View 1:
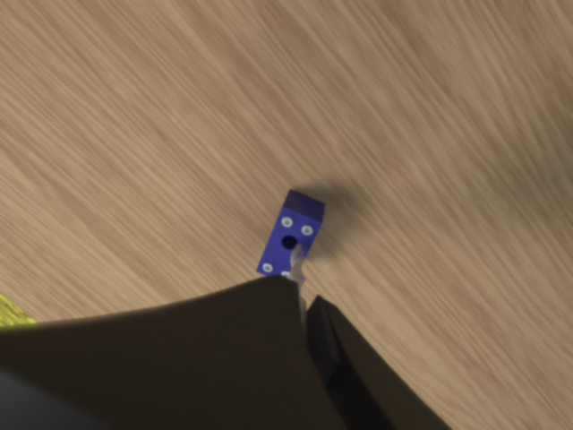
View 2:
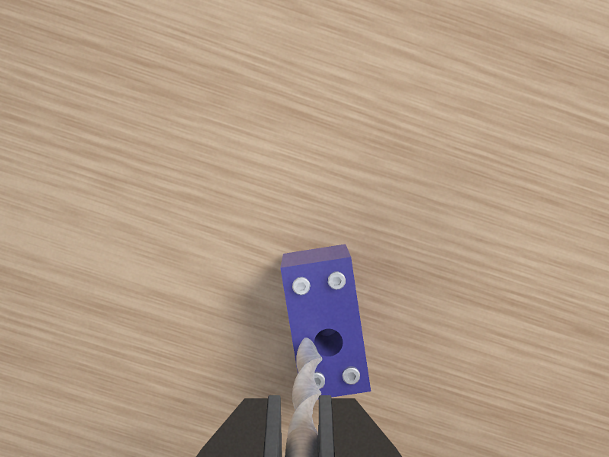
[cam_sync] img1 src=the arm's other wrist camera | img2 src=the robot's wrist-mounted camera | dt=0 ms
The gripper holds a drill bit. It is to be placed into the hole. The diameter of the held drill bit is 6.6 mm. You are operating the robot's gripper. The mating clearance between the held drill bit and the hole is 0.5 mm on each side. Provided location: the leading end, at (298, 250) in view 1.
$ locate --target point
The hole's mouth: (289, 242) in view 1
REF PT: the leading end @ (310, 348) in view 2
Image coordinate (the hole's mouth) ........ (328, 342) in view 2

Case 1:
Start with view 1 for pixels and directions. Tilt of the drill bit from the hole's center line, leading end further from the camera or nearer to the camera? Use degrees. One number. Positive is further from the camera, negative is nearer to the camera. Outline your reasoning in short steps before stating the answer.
If it were straight, the drill bit would be seen about 32° from end-on
It's seen about 25° from end-on
Its rear end leans 32 - 25 = 7° nearer to the camera, so its leading end points further from the camera
Answer: 7
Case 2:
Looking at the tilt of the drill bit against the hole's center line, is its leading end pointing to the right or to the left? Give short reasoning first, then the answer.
Leading end at (298, 250)
20 mm back along its center line: (297, 272)
If it were straight, that would be at (292, 276)
The difference has a component of 4.2 px to the right
At about 2.6 px/mm, that's 4.2 / 2.6 = 1.6 mm
Its rear end leans asin(1.6 / 20) = 5° that way, so its leading end points to the left
Answer: left
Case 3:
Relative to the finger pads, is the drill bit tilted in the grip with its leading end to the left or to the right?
left
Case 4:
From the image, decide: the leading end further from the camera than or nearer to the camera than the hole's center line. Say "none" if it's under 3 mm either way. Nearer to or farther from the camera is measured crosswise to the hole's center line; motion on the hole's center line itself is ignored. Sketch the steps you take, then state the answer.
View 1: leading end at (298, 250), hole at (289, 242)
View 2: leading end at (310, 348), hole at (328, 342)
Let g be the gap along the axis, d the offset away from view 1's camera, and s the offset to the right in view 1
s ≈ 4.9 mm
In view 1 it looks 2.0 mm out along the axis: 0.52 g + 0.86 d - 0.03 s = 2.0
In view 2 it looks 0.9 mm out along the axis: 0.31 g - 0.94 d + 0.15 s = 0.9
Solving: g = 2.9 mm, d = 0.8 mm
Answer: none
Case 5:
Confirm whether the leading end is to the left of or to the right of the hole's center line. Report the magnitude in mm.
right, 4.9 mm
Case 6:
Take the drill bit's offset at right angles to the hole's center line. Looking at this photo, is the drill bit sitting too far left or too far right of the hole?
It's sitting too far right.
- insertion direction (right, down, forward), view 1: [0.16, -0.42, 0.89]
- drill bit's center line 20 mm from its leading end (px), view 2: (307, 387)
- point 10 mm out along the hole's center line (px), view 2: (330, 355)
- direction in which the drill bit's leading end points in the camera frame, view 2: [0.04, -0.27, 0.96]
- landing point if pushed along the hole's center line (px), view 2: (310, 344)
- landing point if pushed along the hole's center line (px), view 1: (299, 247)
